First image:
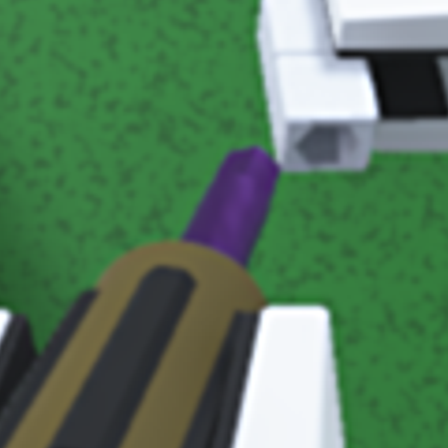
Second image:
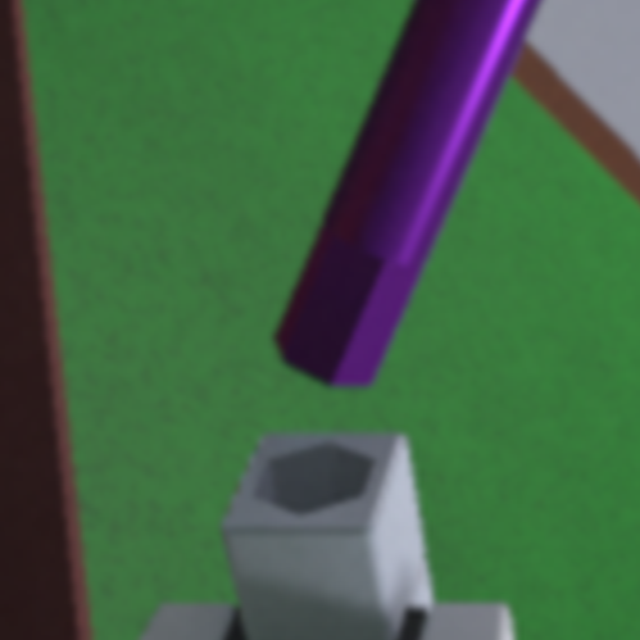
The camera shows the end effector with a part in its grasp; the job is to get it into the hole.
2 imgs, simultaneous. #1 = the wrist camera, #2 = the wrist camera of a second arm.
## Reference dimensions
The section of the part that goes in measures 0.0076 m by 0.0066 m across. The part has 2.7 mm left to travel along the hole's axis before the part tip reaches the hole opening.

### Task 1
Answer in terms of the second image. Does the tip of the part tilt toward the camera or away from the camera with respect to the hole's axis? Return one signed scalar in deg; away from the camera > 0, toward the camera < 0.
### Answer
-9.1

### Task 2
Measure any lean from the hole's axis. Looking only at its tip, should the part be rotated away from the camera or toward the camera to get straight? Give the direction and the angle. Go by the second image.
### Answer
Away from the camera, 9.1°

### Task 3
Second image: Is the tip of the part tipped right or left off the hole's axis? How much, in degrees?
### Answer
31.1 degrees left

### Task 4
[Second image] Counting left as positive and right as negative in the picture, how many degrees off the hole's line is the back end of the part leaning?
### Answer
-31.1°

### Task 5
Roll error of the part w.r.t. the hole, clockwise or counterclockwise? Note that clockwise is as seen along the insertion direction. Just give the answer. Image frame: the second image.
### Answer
counterclockwise

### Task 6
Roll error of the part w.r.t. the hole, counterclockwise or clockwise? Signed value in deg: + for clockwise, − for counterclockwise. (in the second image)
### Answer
-22.2

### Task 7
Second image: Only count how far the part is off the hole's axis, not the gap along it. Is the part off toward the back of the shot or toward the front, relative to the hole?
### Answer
Toward the back

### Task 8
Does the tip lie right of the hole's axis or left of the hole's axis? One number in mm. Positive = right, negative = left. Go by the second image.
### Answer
1.7

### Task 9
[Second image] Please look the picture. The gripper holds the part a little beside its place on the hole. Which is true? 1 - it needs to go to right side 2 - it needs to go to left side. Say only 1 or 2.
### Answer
2

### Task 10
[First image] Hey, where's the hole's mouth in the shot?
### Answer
[328, 145]

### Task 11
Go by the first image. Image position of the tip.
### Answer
[251, 172]

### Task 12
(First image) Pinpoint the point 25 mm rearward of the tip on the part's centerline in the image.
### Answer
[209, 262]

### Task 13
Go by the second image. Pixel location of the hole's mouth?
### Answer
[315, 477]

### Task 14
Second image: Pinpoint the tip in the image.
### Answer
[319, 368]

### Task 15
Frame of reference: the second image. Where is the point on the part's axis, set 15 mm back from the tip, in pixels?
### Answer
[403, 174]

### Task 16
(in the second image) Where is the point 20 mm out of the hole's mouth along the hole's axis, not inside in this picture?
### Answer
[260, 207]

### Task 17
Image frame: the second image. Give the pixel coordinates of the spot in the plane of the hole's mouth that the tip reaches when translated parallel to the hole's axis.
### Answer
[325, 399]

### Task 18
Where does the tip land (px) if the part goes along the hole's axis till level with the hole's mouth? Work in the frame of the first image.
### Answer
[249, 155]

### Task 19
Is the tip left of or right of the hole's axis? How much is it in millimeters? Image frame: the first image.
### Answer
9.4 mm left

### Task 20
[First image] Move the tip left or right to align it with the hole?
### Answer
right

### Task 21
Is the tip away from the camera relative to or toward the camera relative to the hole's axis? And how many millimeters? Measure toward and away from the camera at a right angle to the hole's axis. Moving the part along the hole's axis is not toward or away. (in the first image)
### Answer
0.4 mm toward
